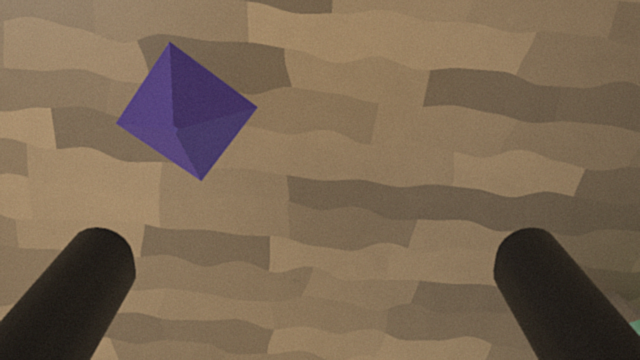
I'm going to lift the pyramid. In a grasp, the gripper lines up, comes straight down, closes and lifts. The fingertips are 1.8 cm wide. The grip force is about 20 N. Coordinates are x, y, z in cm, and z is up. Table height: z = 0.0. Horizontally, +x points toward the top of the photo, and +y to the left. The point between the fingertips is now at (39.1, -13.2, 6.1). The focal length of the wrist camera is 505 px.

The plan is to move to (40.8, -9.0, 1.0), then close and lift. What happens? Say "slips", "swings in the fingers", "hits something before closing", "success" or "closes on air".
slips

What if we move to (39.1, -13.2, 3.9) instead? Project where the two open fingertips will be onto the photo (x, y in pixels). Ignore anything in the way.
(162, 215) and (467, 216)

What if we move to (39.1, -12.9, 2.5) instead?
(165, 194) and (444, 194)

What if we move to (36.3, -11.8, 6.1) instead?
(98, 358) and (425, 357)

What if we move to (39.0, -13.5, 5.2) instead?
(160, 241) and (493, 242)
